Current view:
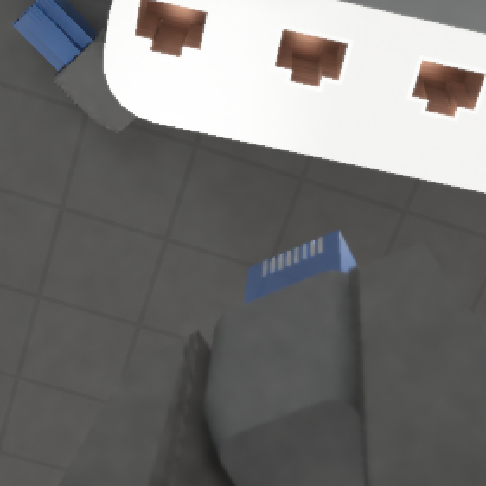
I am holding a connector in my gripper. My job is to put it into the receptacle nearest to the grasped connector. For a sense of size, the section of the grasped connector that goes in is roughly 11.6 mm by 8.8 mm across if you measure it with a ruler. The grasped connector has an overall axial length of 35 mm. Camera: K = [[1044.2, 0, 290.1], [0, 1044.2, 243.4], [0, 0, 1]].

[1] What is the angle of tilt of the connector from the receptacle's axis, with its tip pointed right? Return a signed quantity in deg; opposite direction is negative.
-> 0

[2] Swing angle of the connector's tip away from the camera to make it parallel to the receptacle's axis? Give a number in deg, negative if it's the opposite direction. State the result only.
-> 0

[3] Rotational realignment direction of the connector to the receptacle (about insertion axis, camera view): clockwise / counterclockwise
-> clockwise

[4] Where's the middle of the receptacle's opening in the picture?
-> [311, 54]

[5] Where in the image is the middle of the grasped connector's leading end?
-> [305, 270]

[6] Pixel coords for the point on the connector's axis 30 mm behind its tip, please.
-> [304, 430]

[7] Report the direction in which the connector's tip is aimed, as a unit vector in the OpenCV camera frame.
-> [0.01, -0.46, 0.89]

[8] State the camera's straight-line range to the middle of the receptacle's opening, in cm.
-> 19.7 cm

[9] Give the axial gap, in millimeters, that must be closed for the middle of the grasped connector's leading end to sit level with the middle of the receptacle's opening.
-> 81.2 mm

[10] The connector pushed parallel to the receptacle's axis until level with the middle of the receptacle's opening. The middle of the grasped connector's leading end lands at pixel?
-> [305, 57]
